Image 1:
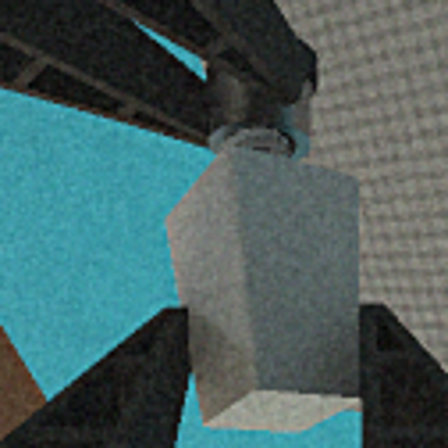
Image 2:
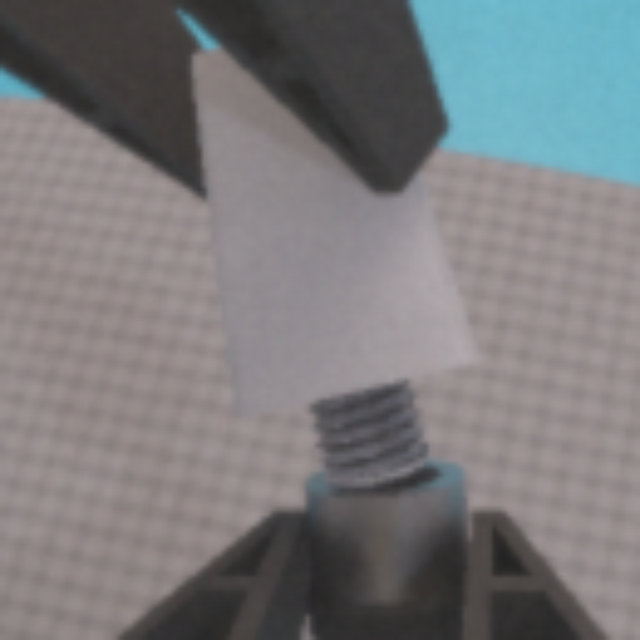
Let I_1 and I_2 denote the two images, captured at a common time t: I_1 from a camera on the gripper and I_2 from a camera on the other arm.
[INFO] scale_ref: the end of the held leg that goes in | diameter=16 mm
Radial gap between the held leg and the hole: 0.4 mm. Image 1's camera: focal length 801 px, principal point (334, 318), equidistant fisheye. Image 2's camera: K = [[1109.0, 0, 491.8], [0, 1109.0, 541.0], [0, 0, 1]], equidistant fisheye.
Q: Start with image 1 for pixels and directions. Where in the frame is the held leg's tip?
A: (254, 147)
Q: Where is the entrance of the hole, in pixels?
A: (259, 145)
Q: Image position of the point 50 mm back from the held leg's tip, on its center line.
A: (274, 358)
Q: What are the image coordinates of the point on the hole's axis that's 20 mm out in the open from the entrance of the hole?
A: (257, 227)
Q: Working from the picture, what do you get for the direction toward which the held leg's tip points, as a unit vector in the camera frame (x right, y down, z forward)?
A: [-0.12, -0.92, 0.38]
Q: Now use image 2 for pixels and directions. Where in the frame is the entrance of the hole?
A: (384, 476)
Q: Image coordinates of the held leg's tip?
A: (378, 471)
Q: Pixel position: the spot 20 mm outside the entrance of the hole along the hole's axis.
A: (375, 338)
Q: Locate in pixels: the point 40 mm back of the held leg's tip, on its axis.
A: (314, 194)
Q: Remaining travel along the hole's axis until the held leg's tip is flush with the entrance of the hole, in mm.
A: 1.3 mm
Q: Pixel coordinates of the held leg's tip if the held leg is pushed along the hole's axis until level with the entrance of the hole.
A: (379, 480)
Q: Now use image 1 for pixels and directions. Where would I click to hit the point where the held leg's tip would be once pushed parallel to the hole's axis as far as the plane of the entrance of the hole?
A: (255, 141)
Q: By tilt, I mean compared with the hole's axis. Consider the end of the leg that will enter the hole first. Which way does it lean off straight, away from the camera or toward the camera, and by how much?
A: Away from the camera, 7°
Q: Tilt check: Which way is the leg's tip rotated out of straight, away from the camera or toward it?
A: The tip is rotated 7° away from the camera.
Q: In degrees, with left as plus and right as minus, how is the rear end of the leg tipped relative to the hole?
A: -6°
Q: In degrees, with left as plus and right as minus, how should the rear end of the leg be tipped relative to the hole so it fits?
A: +6°
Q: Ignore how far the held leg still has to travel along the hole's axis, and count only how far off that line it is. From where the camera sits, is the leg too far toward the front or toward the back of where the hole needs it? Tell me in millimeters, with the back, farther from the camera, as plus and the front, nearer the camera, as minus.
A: -1.6 mm
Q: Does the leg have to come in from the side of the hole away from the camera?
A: No
